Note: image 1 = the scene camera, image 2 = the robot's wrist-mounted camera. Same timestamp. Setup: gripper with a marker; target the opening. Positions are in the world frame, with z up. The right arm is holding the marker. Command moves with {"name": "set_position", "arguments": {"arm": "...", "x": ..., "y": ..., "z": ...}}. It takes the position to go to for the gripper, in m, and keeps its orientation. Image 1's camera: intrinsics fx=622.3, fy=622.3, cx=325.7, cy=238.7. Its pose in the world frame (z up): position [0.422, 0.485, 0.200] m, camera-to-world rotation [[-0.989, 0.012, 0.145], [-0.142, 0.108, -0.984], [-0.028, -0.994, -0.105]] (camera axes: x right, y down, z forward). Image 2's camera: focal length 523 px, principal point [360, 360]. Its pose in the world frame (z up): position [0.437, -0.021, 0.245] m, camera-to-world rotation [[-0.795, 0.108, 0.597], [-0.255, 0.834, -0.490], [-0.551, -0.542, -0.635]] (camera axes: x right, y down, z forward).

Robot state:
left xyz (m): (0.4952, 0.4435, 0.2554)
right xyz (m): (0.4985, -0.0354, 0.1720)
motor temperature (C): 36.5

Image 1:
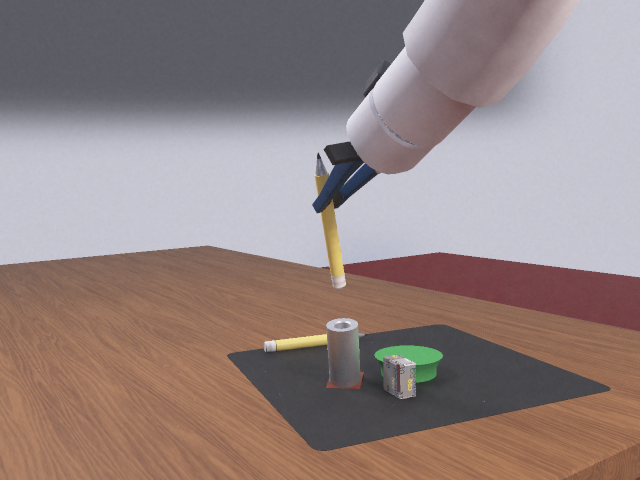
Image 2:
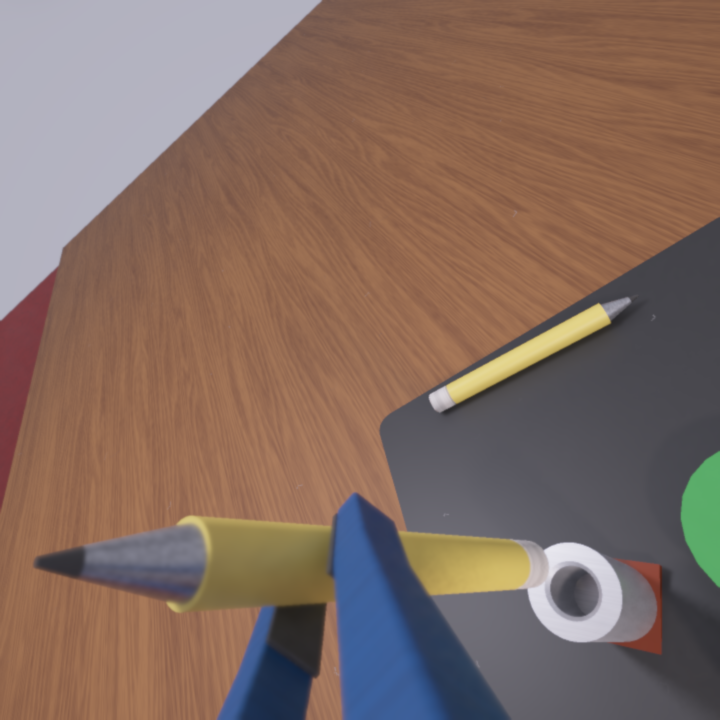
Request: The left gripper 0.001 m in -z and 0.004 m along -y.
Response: {"name": "set_position", "arguments": {"arm": "left", "x": 0.4952, "y": 0.4395, "z": 0.2544}}
